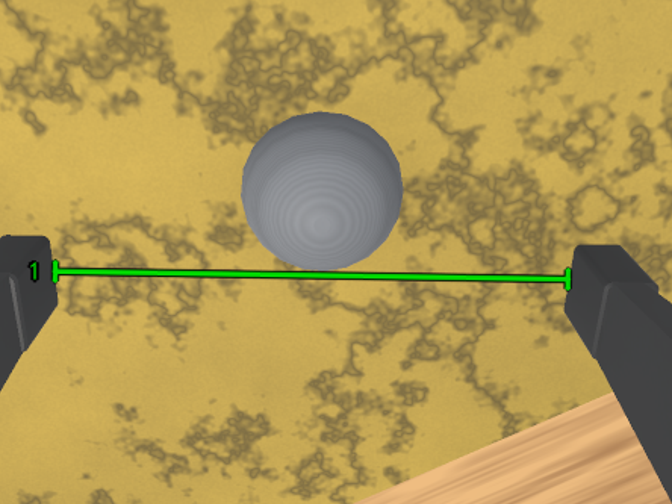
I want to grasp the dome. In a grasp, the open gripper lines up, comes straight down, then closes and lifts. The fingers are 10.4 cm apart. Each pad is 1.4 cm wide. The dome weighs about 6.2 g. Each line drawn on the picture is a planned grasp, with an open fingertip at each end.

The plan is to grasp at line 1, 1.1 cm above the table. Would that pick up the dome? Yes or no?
No
